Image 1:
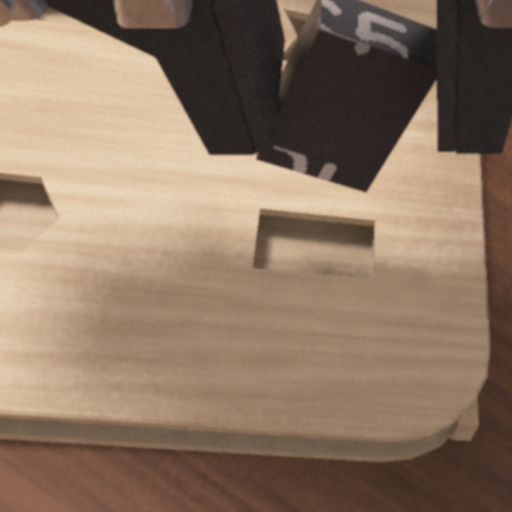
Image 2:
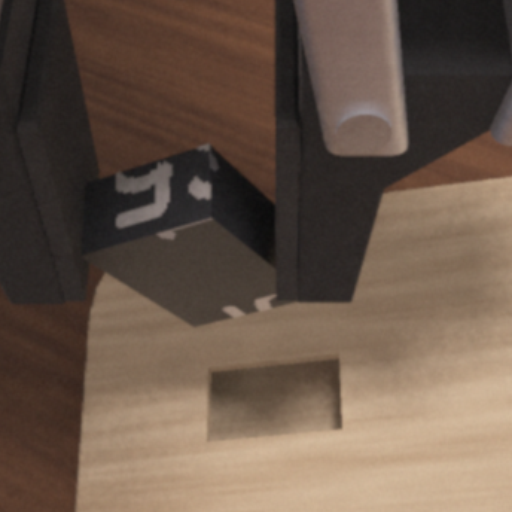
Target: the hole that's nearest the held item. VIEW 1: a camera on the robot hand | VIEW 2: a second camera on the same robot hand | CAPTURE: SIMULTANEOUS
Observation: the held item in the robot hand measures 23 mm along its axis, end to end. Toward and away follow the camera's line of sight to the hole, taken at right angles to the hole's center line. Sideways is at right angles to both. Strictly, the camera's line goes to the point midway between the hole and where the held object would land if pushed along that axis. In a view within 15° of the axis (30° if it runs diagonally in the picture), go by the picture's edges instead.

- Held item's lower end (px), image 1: (313, 155)
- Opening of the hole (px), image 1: (315, 243)
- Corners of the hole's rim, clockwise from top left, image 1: (259, 208), (375, 220), (373, 279), (252, 268)
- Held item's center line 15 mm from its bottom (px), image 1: (356, 75)
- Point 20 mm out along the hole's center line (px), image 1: (329, 164)
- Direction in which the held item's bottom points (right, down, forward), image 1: [-0.45, 0.63, 0.63]
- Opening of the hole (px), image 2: (273, 397)
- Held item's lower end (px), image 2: (250, 281)
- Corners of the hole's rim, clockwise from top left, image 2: (208, 366), (339, 353), (342, 429), (206, 441)
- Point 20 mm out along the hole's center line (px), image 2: (239, 329)
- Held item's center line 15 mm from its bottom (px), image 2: (183, 231)
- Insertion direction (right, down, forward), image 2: [0.19, 0.44, 0.88]
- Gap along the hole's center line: 26 mm
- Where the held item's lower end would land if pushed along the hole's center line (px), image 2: (291, 374)
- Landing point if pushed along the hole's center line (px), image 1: (298, 258)

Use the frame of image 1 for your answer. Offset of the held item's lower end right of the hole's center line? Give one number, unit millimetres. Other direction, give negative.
-2

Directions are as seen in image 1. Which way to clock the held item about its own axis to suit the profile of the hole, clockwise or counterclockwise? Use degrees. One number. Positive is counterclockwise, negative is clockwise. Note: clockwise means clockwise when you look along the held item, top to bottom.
0

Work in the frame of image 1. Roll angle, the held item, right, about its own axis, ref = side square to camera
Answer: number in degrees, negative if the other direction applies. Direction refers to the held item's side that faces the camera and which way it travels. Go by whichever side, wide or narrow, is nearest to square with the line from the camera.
17

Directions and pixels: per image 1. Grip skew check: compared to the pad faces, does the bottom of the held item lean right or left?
Left

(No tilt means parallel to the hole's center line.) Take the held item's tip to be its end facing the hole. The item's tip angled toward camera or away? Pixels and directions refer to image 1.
toward

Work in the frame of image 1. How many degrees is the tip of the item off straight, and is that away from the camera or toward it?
8°, toward the camera

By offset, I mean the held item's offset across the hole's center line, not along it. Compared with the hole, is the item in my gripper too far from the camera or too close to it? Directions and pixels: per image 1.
It's too close to the camera.

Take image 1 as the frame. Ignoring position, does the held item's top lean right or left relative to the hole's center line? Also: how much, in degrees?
15° right

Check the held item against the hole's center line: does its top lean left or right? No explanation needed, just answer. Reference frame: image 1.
Right

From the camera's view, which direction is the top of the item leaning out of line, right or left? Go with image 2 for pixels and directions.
Left

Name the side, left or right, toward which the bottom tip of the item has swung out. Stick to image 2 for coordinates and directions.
right
